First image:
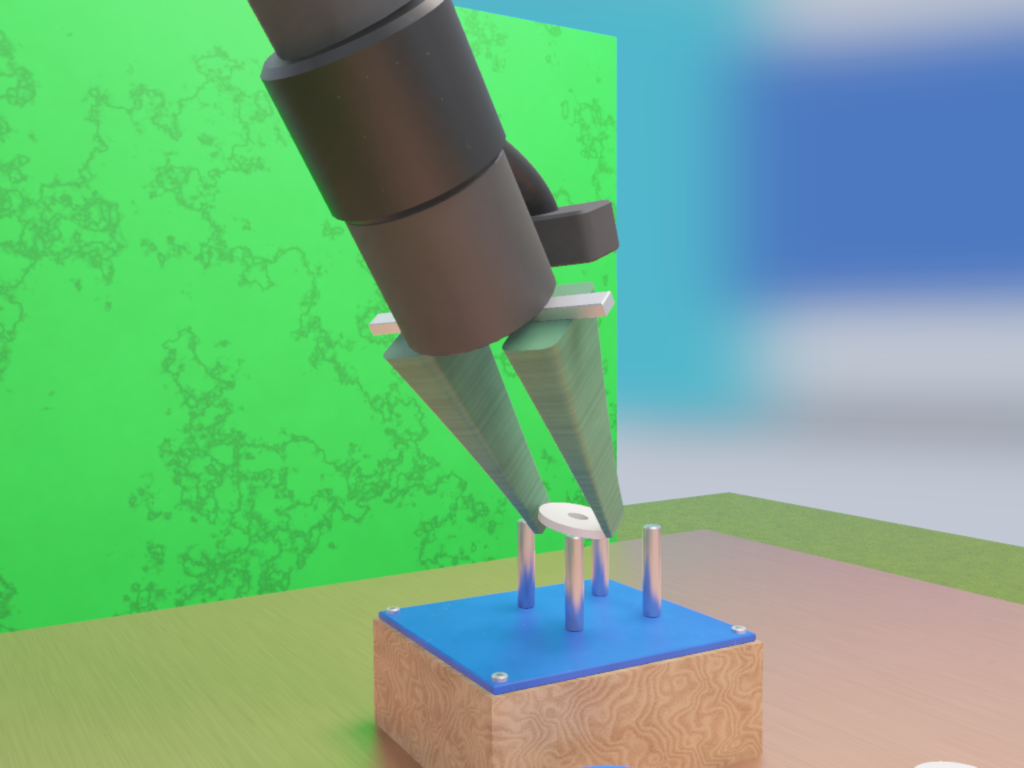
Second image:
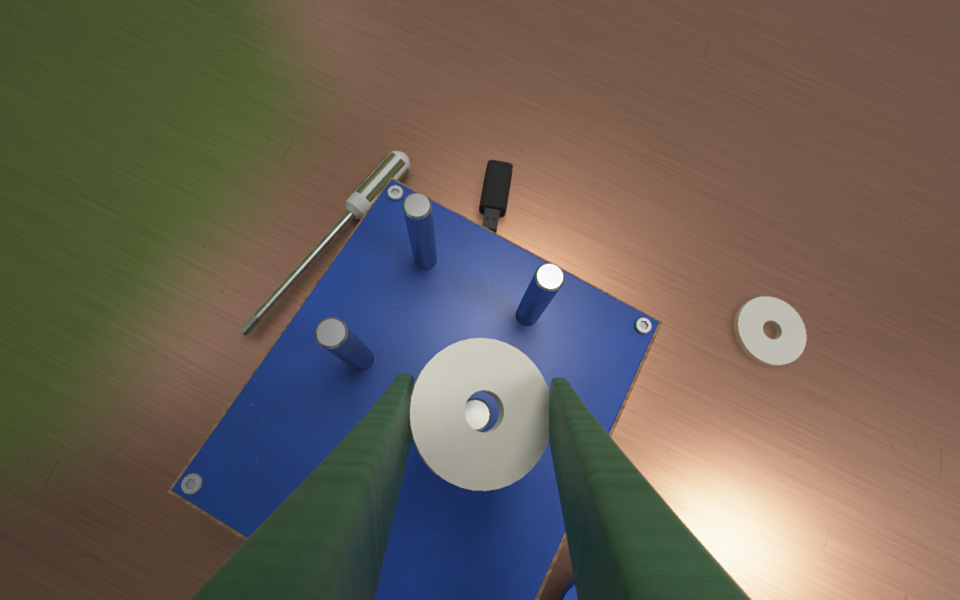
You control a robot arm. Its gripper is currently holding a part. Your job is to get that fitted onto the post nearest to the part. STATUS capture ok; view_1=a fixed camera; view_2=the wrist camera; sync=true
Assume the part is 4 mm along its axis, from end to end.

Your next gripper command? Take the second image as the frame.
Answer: Tilt the part's tail end 12.9° to the left, pivoting on its leading end. Shift the part 1.0 mm to the left. Then slide it straight on.
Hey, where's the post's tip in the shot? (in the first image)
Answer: (574, 535)
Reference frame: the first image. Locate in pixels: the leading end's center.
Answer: (576, 524)
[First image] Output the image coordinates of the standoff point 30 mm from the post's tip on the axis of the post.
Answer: (573, 471)
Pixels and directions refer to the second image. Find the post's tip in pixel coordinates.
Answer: (475, 414)
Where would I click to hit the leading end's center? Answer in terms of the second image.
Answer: (479, 411)
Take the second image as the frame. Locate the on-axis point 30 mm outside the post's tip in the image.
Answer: (481, 407)
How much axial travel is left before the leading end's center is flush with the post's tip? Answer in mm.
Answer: 5.2 mm
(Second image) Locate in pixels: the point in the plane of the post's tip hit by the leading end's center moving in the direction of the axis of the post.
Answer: (478, 412)
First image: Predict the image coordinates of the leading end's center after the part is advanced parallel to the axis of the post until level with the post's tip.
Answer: (576, 535)
